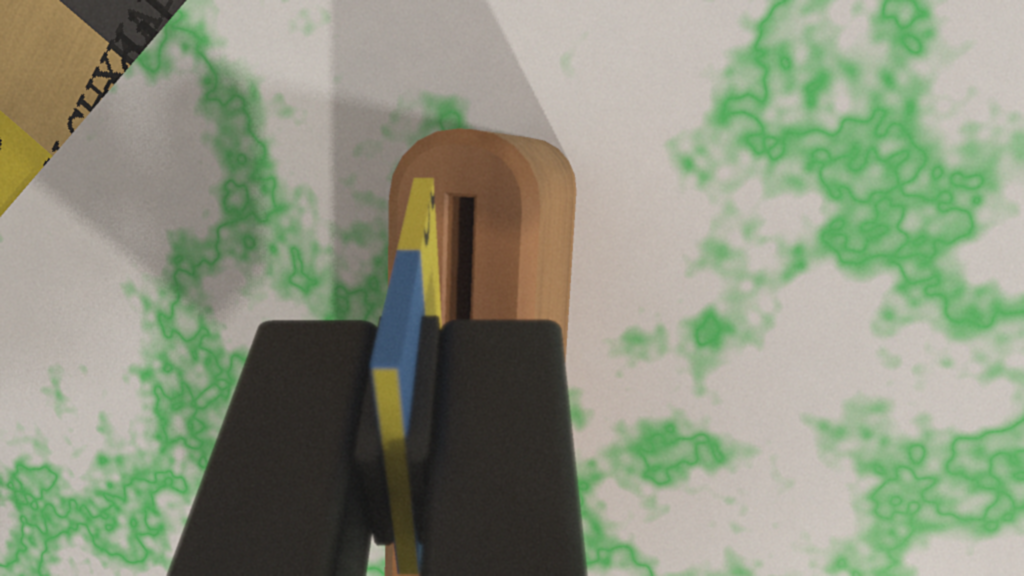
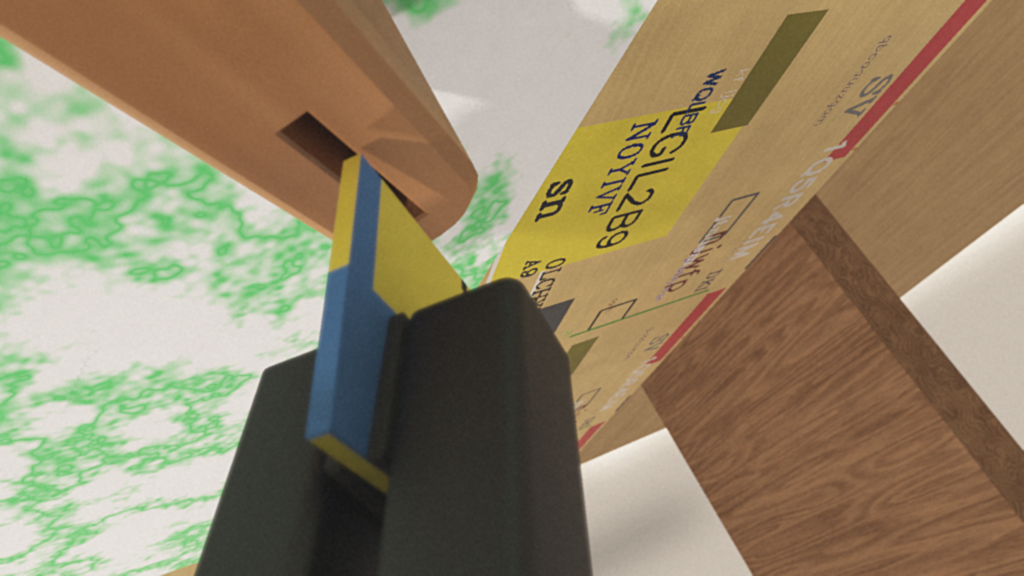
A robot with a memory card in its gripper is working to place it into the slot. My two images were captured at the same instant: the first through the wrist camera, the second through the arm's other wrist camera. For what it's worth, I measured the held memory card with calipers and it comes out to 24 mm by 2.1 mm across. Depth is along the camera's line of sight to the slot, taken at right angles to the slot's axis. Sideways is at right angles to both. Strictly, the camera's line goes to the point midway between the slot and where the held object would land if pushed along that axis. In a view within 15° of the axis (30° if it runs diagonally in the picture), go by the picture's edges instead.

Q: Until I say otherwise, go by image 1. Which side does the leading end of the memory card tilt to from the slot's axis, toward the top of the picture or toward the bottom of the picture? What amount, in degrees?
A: up, 26 degrees
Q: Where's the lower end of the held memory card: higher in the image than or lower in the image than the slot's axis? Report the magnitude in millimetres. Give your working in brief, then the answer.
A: Leading end at (429, 271), slot at (457, 295)
Gap along the axis ≈ 6.7 mm
Pushed straight in, it lands at (446, 262)
Its miss has a component of 34.0 px toward the top of the picture
Scale that way ≈ 7.85 px/mm
Offset = 34.0 / 7.85 = 4.3 mm
Answer: higher, 4.3 mm
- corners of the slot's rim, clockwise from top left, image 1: (447, 195), (473, 197), (467, 391), (442, 388)
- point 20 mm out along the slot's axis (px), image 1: (402, 334)
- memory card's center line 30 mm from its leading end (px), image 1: (401, 464)
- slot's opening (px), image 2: (363, 179)
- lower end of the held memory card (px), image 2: (414, 232)
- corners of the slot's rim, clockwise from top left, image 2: (280, 133), (308, 113), (425, 214), (403, 228)
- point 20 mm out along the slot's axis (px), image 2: (432, 328)
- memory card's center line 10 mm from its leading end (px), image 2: (412, 298)
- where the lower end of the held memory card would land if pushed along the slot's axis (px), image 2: (393, 187)
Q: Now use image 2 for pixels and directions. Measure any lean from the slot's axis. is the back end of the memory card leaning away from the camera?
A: no
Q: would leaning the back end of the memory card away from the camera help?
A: yes
